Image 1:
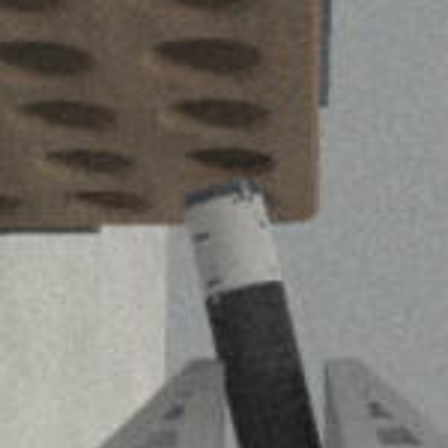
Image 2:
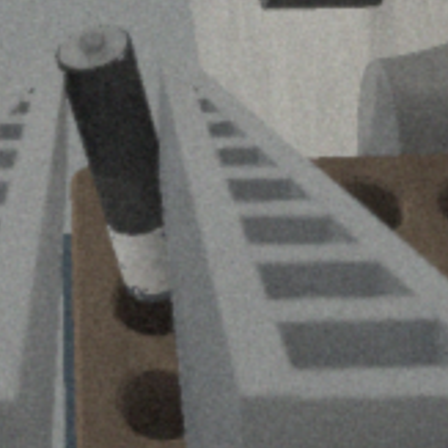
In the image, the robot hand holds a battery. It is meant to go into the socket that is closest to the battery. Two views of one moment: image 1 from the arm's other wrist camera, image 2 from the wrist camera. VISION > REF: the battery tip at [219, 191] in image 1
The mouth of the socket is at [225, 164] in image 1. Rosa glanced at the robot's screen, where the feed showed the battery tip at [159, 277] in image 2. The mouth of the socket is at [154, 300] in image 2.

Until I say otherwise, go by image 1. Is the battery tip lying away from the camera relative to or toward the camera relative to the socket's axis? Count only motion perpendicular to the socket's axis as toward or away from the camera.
away
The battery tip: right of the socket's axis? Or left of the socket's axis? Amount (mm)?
1 mm left
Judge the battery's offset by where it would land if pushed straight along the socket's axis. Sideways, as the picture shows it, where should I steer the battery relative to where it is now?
Further right
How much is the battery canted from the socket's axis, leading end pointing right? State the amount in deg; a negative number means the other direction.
-13
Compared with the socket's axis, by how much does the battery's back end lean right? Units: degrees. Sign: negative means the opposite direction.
13
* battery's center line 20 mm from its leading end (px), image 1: [254, 338]
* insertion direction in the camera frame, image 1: [-0.02, -0.97, 0.23]
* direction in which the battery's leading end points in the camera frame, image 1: [-0.23, -0.96, 0.16]
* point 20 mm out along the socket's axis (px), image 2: [157, 206]
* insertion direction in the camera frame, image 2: [-0.02, 0.81, 0.59]
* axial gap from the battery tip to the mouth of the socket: 3 mm
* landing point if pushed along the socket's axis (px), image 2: [159, 291]
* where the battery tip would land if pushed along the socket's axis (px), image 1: [219, 168]
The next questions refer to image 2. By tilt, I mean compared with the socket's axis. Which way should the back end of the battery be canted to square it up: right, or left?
It should be canted right.
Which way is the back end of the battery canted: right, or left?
It's canted left.
